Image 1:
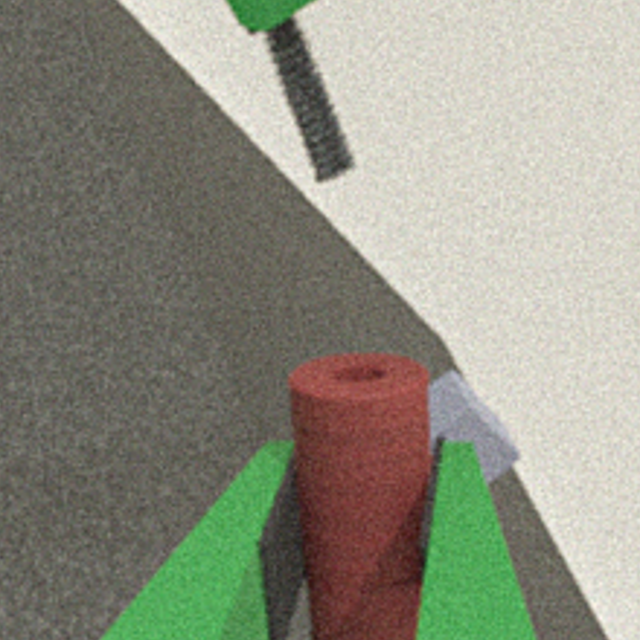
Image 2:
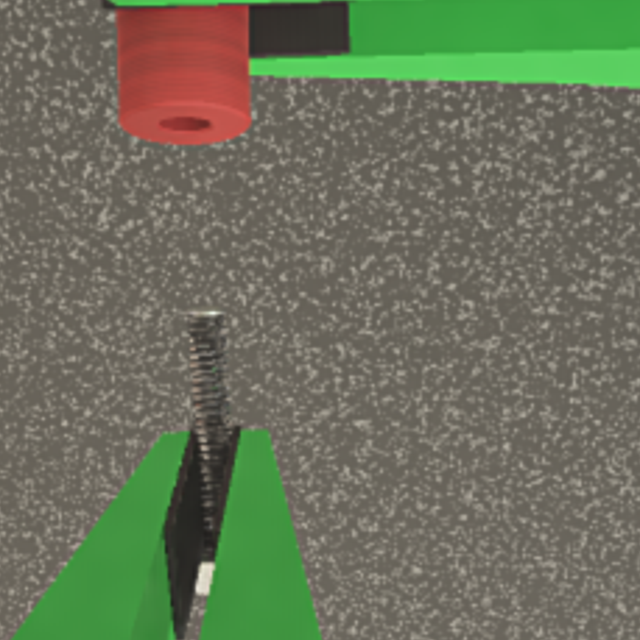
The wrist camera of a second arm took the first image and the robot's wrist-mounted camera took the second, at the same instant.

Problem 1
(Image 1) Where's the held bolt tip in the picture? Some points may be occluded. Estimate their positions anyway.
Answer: (337, 174)
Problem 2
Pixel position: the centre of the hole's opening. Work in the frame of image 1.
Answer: (358, 372)
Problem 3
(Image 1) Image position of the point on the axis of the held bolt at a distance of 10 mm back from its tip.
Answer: (299, 76)
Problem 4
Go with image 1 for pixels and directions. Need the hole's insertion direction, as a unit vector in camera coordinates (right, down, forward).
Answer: [0.02, 0.87, 0.49]
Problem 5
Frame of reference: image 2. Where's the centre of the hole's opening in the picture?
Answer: (185, 126)
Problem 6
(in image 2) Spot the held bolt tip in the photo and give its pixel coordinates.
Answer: (205, 309)
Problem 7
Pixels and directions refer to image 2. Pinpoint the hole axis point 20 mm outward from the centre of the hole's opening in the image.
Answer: (189, 295)
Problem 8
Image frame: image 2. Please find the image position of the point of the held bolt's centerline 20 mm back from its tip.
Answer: (215, 470)
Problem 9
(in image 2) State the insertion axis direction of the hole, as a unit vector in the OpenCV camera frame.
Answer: [-0.02, -1.00, -0.03]
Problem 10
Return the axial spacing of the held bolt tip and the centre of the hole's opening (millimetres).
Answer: 21.6 mm
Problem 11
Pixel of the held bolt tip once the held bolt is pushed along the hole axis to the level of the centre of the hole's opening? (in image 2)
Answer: (200, 127)
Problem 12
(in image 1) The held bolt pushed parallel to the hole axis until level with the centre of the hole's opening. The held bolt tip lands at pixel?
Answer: (350, 378)
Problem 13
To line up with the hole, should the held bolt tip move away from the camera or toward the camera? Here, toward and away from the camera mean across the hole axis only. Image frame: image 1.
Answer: away
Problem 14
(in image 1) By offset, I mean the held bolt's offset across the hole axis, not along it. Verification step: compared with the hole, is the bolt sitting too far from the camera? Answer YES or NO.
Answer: NO
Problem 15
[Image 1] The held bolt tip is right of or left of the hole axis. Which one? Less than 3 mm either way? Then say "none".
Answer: none
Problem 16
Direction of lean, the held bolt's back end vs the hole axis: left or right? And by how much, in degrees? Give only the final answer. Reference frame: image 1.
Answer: left, 18°
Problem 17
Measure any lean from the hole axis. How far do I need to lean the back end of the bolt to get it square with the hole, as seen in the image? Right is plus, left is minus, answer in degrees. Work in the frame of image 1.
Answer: 18°
